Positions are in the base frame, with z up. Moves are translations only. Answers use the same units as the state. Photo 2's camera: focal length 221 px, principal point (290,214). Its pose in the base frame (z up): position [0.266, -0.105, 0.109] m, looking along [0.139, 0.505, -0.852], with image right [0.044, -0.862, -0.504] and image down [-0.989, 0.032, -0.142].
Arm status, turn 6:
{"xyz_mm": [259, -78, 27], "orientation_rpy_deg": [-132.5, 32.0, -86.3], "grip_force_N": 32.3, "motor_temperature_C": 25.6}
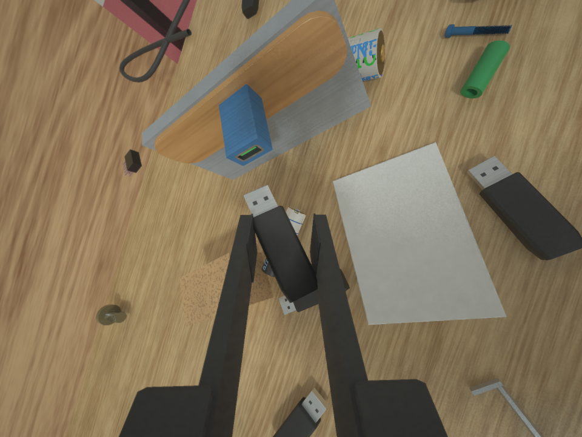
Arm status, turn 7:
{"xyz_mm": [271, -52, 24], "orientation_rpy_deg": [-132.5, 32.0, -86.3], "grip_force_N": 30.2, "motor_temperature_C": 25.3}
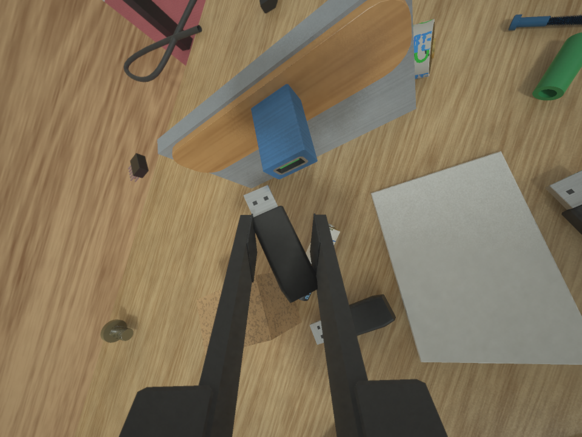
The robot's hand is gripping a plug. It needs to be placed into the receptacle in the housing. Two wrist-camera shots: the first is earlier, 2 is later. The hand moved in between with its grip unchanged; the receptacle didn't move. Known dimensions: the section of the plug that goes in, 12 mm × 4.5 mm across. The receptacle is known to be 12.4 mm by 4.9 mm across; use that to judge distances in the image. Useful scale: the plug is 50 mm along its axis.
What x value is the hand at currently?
271 mm
